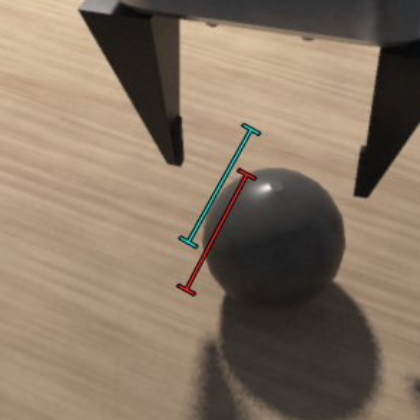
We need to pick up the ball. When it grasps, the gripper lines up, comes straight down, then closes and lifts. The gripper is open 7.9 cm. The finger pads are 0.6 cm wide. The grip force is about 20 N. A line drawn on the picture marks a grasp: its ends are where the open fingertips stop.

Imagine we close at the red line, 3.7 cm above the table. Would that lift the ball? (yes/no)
no
